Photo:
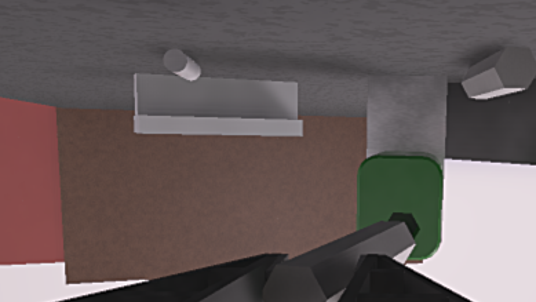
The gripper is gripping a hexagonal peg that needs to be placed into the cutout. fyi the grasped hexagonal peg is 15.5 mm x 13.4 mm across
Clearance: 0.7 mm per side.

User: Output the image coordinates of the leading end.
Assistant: (392, 242)
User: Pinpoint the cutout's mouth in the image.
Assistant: (401, 228)
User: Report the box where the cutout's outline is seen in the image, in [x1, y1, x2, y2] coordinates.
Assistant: [384, 212, 419, 244]
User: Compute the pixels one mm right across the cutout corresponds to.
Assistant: 2.2
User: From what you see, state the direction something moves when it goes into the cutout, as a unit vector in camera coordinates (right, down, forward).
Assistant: [0.04, -0.15, 0.99]
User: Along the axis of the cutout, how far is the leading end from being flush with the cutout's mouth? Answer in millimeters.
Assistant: Hard to tell from nearly end-on: probably 65 to 96 mm. A side view would settle it.
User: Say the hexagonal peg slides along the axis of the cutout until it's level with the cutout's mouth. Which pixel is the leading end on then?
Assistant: (405, 208)
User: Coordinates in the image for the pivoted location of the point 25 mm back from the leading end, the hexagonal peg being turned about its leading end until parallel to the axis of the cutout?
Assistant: (386, 257)
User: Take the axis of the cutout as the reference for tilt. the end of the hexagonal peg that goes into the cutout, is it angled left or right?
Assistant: right
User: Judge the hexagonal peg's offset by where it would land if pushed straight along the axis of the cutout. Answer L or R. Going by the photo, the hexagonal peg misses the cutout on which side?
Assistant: R
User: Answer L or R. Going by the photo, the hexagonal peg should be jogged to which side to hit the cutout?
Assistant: L
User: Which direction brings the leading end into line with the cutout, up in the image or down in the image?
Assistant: Down
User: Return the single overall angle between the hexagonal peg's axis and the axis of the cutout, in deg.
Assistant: 13
